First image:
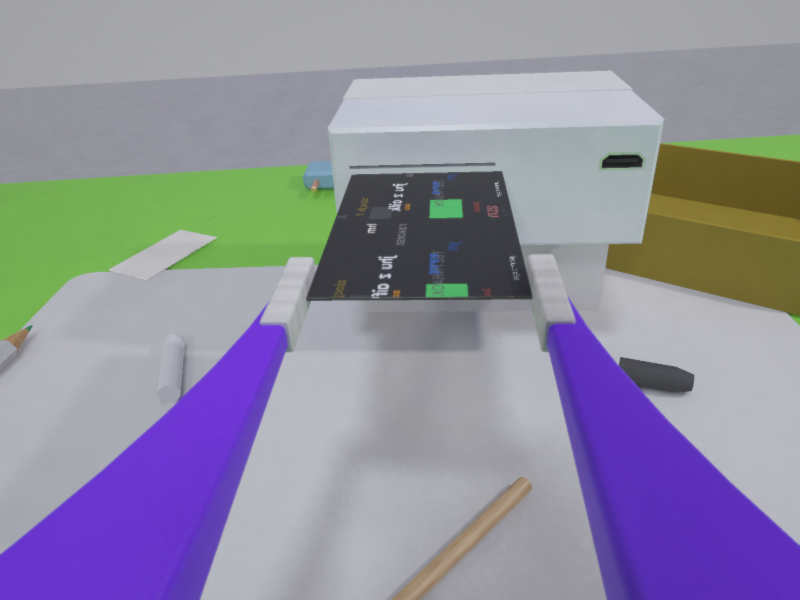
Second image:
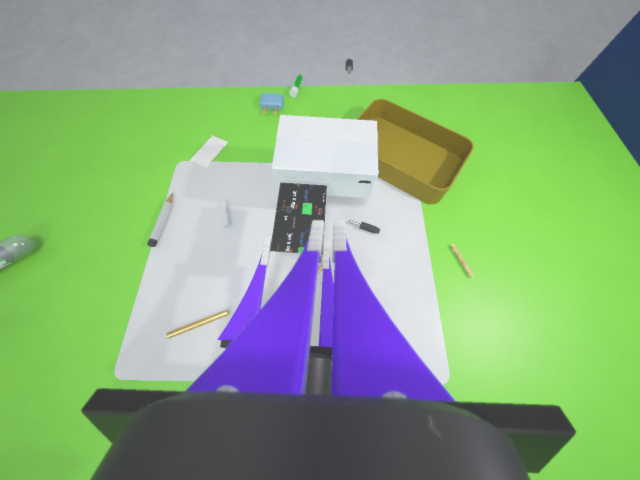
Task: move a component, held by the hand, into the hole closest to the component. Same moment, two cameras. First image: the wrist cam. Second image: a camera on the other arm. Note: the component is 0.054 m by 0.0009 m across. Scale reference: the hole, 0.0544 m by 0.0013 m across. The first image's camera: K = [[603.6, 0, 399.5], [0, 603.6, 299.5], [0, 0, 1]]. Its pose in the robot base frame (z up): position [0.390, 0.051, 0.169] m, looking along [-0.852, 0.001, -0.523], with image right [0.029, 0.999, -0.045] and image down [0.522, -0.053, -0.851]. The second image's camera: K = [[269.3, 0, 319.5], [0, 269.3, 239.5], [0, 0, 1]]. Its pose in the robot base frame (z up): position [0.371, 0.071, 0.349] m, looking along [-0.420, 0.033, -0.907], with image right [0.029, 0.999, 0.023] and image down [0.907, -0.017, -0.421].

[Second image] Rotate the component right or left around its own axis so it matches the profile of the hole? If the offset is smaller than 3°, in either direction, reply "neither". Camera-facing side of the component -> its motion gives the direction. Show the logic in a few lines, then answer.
Across its tip, its midline runs from (281, 182) to (325, 185)
Matched to the hole, that would run from (281, 182) to (325, 185)
So it's rolled about 0°
Final answer: neither
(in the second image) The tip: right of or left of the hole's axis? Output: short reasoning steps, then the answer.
Tip at (303, 184), hole at (302, 177)
Gap along the axis ≈ 8.7 mm
Pushed straight in, it lands at (304, 177)
Its miss has a component of 1.6 px right
Scale that way ≈ 0.86 px/mm
Offset = 1.6 / 0.86 = 1.9 mm
Final answer: right
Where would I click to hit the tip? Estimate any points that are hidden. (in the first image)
(426, 173)
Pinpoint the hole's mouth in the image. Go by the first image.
(421, 165)
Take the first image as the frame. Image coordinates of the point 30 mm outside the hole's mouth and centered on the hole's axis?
(419, 196)
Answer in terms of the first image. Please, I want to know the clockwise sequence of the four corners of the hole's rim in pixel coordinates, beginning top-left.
(351, 165), (492, 162), (492, 165), (352, 169)
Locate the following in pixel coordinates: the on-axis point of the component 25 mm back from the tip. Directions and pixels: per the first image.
(424, 200)
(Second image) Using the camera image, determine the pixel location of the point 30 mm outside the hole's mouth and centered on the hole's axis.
(300, 199)
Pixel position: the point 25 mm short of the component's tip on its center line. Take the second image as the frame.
(301, 202)
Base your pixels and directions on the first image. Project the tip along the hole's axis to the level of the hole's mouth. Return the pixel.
(426, 165)
